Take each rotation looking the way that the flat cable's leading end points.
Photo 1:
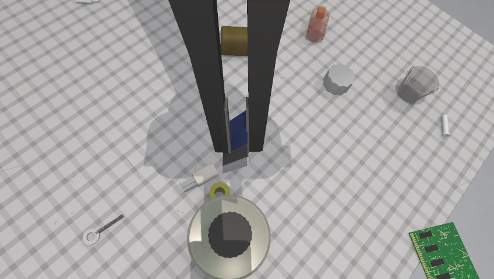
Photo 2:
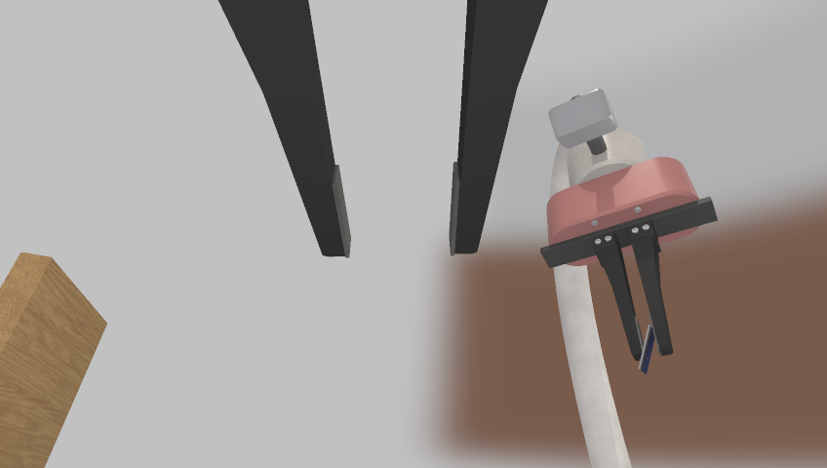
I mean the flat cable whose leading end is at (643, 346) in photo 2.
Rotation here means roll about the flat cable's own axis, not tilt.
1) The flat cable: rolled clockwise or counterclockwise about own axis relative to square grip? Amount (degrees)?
counterclockwise, 27.6°
